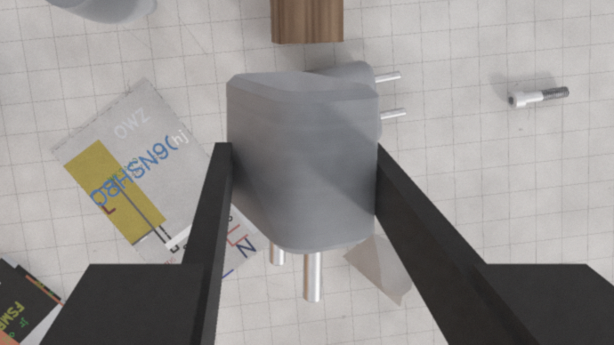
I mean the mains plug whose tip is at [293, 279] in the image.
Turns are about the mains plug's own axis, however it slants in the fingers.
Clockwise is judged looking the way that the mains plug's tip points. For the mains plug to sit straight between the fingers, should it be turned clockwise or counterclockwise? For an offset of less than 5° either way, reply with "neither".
Clockwise
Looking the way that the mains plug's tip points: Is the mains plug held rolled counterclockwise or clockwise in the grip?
Counterclockwise
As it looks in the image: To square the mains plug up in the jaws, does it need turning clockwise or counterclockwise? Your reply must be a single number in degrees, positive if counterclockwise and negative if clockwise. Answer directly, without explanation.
-22.5
